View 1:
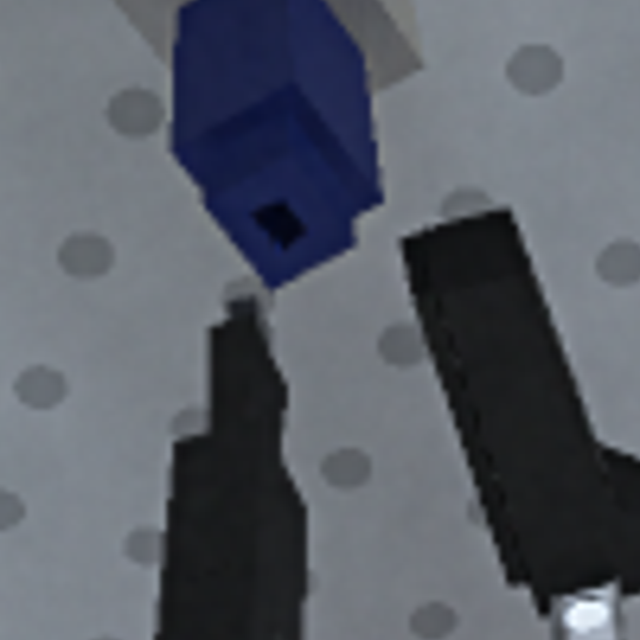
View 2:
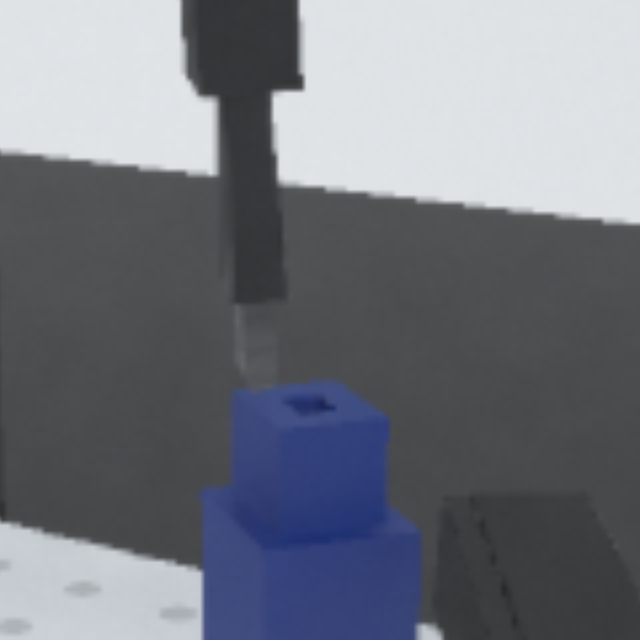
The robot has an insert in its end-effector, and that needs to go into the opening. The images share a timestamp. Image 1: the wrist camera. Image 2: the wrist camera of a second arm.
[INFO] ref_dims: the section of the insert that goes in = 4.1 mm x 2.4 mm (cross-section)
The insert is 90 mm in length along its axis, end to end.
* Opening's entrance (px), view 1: [280, 224]
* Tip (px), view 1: [251, 308]
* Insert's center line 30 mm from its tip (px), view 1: [237, 537]
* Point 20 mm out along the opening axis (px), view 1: [286, 353]
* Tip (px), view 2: [259, 385]
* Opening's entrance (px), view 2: [309, 403]
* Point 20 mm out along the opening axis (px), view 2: [311, 145]
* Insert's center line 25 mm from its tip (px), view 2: [240, 49]
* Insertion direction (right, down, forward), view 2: [0.03, 0.96, 0.29]
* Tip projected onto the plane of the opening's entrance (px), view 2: [259, 426]
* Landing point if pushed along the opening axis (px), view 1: [250, 289]
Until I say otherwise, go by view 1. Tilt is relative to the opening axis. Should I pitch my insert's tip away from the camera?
Yes.
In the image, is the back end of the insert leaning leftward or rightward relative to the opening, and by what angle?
Leftward, 3°
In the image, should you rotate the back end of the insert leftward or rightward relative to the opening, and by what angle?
Rightward, 3°
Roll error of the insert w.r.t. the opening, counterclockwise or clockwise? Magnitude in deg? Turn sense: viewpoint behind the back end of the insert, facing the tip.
Can't tell exactly from this view: somewhere between 20° clockwise and 16° counterclockwise. A closer look or another angle would help.
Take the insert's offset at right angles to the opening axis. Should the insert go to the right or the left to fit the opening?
It should go to the right.
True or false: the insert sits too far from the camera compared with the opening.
True
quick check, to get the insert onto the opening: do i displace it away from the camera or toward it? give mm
toward the camera, 6 mm
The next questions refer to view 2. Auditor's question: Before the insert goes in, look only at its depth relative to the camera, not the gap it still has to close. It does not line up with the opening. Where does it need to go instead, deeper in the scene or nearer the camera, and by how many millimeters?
Deeper in the scene, 6 mm
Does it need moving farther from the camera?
Yes.
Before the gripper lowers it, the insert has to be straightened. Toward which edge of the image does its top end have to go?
Right
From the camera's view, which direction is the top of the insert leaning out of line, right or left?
Left
